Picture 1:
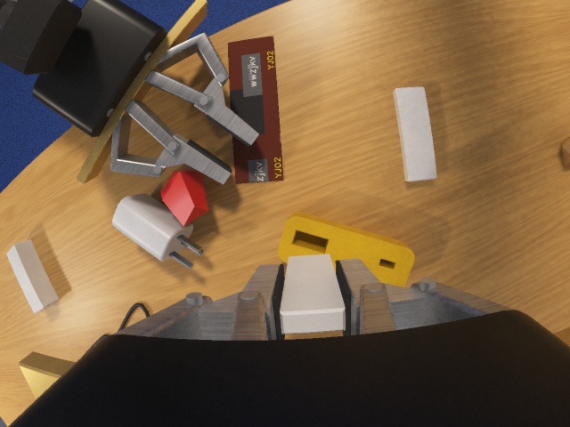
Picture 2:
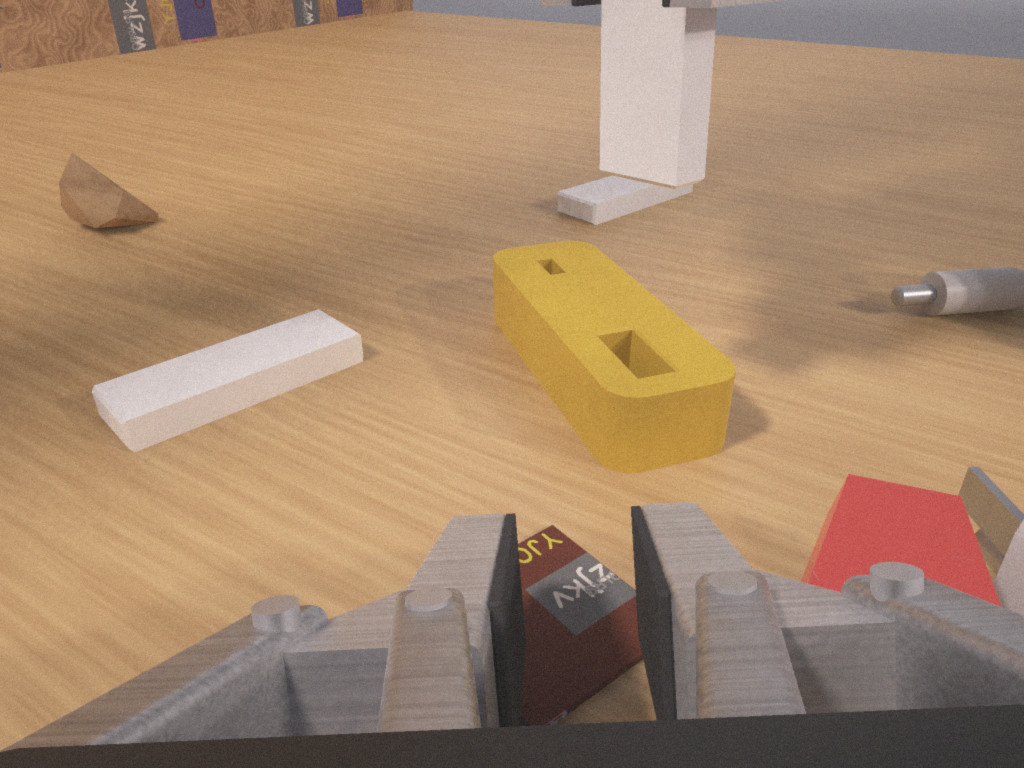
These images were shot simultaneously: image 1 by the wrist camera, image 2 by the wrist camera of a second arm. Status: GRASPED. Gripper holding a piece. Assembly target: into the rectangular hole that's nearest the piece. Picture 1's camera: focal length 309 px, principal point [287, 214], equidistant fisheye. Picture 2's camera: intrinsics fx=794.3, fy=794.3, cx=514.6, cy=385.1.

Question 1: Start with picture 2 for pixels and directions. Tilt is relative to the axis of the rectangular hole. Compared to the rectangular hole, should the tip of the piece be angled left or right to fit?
Left.
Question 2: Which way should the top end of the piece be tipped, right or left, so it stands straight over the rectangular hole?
It should be tipped right.
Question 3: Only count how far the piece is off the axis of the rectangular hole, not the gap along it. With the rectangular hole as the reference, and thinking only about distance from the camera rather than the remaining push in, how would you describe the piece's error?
Further from the camera than the target
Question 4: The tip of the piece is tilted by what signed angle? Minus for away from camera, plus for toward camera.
+3°
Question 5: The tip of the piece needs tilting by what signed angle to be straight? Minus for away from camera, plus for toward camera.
-3°
